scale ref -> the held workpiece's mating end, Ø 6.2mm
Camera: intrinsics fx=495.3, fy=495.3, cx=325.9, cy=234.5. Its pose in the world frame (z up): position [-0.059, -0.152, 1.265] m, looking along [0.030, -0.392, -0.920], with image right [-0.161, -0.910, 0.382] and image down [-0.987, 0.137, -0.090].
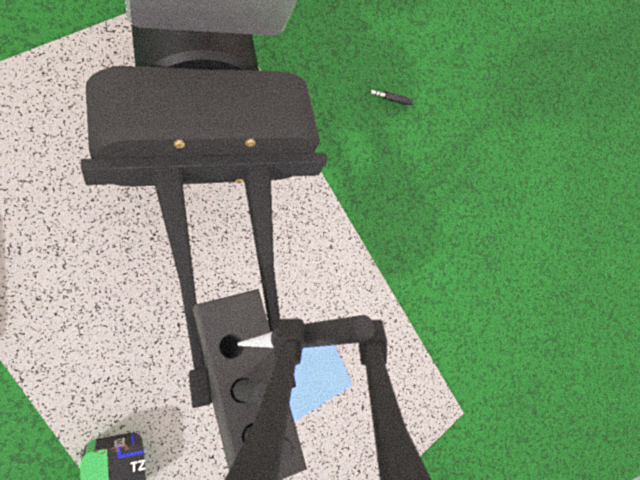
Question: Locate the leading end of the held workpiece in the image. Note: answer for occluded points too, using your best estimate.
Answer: x=239, y=343
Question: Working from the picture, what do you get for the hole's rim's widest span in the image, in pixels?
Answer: 25
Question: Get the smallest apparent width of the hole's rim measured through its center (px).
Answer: 24
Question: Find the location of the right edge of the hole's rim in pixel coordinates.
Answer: x=244, y=346
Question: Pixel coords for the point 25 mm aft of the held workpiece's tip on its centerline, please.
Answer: x=274, y=339
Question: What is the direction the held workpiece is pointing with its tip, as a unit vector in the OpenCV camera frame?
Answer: [-0.64, 0.23, 0.74]
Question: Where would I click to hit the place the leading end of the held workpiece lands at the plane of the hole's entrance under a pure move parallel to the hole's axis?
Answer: x=235, y=345
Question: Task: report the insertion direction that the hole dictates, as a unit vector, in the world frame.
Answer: [-0.18, -0.02, -0.98]
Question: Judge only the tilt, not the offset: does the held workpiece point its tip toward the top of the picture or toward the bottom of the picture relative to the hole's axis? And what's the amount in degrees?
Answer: 0°
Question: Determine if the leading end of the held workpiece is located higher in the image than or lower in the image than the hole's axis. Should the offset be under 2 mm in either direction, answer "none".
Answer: none
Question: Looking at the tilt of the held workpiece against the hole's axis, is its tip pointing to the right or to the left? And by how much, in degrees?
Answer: 20° left
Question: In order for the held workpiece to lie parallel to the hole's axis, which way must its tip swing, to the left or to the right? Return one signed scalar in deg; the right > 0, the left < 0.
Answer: 20
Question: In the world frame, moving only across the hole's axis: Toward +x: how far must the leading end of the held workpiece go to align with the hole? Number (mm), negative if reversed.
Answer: 0.0
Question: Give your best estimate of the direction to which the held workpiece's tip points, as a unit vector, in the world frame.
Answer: [-0.10, 0.32, -0.94]
